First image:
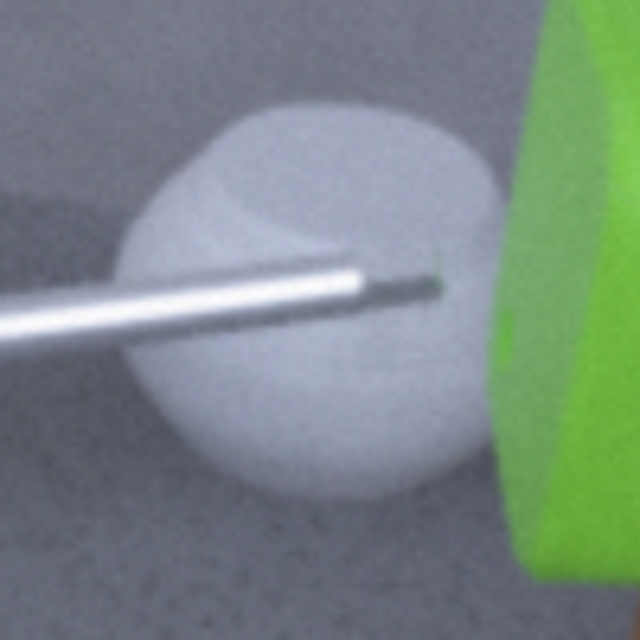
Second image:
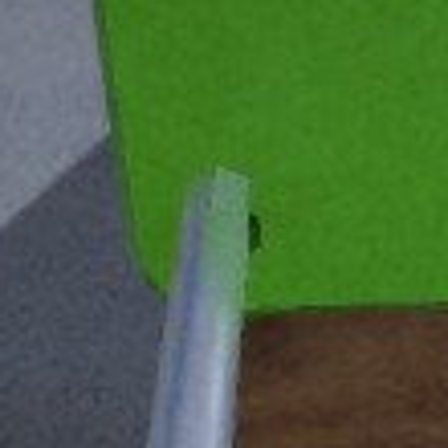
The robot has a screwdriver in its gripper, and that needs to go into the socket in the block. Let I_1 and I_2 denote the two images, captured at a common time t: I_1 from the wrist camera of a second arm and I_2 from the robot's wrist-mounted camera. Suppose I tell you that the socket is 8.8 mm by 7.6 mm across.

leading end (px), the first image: [441, 270]
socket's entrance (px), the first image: [505, 339]
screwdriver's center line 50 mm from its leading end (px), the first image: [38, 324]
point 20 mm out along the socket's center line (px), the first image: [346, 327]
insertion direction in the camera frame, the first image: [0.99, 0.09, 0.06]
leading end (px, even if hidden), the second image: [219, 190]
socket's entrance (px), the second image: [231, 233]
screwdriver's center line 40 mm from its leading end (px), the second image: [193, 412]
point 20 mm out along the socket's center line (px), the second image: [217, 291]
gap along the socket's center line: 9.5 mm
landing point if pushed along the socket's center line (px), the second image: [226, 167]
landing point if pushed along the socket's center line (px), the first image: [518, 276]
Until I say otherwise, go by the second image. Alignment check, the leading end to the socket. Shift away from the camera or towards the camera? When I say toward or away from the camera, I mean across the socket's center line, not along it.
away
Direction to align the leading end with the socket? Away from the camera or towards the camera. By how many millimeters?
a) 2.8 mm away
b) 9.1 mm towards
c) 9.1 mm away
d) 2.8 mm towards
c
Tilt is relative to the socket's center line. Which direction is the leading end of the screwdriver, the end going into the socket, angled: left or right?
left
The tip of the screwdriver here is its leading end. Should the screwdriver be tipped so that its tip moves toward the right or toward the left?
Its tip should move toward the right.
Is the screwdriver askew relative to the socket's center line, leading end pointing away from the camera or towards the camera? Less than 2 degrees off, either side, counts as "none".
towards
